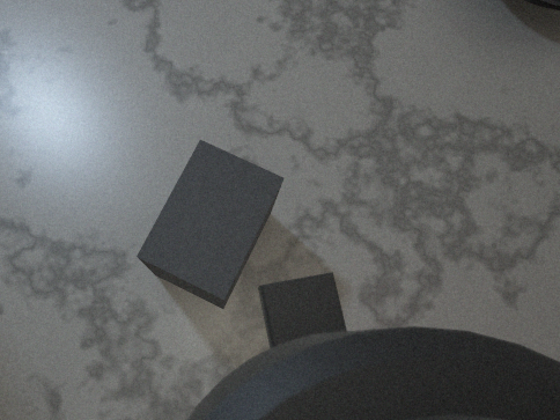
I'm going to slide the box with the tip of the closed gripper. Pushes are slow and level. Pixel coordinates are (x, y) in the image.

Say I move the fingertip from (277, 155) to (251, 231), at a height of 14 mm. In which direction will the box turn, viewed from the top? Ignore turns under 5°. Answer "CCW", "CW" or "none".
CW
